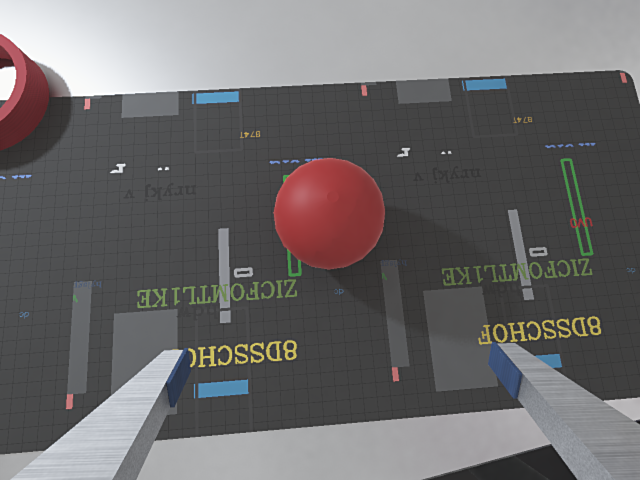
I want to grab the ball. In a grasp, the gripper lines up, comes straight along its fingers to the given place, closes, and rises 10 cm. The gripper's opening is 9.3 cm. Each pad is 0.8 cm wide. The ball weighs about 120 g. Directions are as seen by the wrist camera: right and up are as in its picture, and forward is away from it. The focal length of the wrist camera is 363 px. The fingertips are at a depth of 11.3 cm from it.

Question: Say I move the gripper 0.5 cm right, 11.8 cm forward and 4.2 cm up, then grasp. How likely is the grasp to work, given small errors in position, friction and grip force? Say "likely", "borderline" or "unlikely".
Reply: borderline

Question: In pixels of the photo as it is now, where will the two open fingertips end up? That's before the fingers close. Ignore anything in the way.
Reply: (265, 230) and (411, 229)
